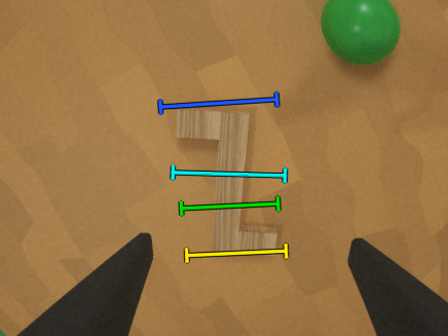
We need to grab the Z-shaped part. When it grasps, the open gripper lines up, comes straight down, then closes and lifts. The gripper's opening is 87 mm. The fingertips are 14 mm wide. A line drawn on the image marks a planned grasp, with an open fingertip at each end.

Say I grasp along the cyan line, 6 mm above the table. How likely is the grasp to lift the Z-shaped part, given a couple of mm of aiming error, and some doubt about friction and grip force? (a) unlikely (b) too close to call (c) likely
c
